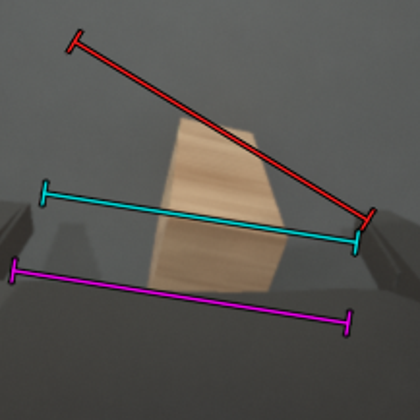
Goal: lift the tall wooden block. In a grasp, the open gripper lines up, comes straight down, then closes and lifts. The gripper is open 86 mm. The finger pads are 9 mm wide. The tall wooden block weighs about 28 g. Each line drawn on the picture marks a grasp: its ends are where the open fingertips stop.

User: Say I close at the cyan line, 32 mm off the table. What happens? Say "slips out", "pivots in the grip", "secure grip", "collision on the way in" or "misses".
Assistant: secure grip
